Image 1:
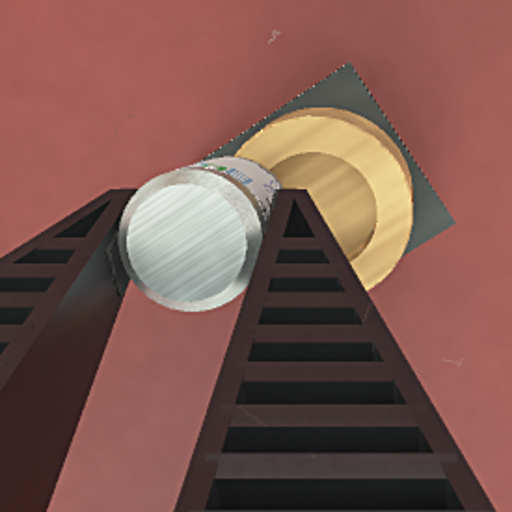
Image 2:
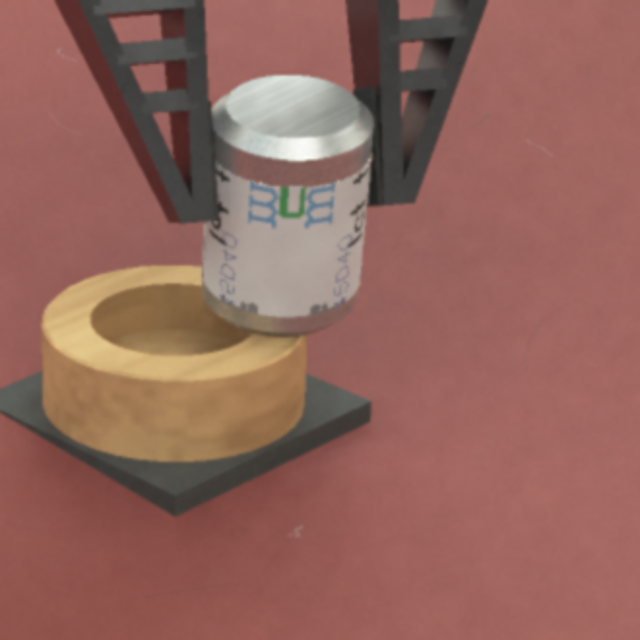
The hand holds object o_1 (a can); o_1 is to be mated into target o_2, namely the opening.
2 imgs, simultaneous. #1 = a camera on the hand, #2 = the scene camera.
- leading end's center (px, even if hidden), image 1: (235, 212)
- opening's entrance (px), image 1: (315, 213)
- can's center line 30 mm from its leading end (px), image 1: (188, 242)
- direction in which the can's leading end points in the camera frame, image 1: [0.00, -0.08, 1.00]
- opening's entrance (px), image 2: (174, 318)
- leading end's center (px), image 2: (278, 302)
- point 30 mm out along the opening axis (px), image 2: (177, 116)
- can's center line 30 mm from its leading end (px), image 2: (292, 111)
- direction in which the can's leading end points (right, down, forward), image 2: [0.03, 0.81, 0.58]
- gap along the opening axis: 1 mm
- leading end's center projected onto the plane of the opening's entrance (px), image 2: (278, 311)
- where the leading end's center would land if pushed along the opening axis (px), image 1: (236, 211)

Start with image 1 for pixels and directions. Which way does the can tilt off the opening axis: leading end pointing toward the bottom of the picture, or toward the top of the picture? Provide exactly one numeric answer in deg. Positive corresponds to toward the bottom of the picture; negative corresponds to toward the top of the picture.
7

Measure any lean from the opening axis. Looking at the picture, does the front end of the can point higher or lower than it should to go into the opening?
lower

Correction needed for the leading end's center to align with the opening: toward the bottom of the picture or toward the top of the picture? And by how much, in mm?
0 mm

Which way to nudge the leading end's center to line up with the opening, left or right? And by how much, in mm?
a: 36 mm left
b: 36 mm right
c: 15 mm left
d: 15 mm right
d

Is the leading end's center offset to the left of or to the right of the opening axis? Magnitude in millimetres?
left, 15 mm
